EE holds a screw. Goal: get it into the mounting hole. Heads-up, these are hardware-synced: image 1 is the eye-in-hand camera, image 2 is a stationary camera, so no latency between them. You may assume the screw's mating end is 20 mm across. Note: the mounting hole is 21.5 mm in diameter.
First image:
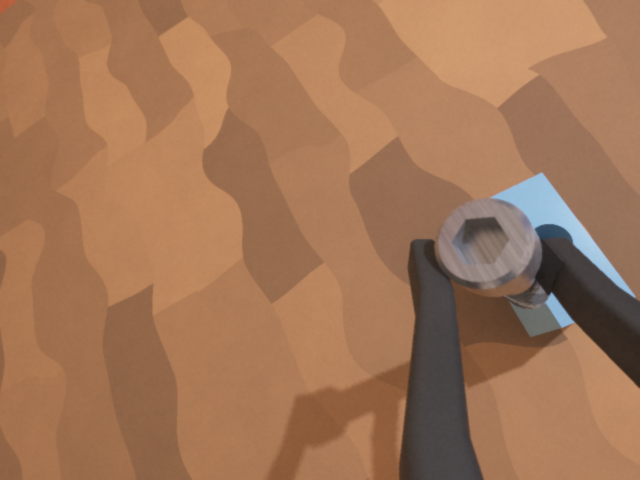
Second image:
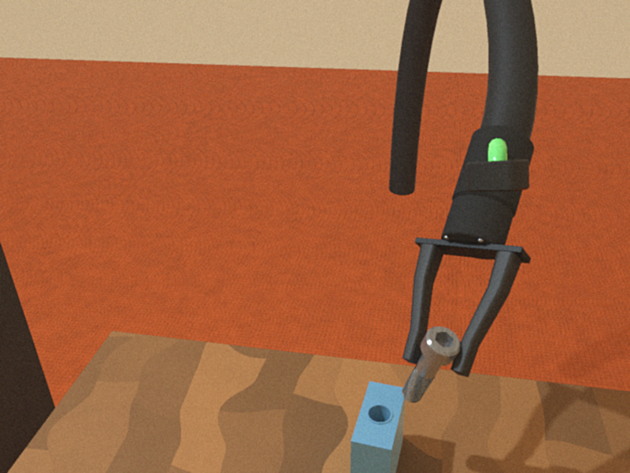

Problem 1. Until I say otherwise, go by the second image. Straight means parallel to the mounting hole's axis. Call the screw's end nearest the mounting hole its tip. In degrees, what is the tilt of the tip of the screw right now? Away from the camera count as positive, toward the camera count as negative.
+11°

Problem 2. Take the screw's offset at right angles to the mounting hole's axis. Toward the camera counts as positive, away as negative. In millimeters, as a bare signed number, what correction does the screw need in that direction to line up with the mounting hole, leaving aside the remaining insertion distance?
15.1

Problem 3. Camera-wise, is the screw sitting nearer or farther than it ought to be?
farther

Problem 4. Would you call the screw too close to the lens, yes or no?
No

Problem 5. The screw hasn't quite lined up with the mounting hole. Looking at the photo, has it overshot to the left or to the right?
It has overshot to the right.

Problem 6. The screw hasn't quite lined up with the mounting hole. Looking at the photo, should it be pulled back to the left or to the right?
It should be pulled back to the left.

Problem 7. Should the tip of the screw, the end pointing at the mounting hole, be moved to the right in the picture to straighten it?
Yes
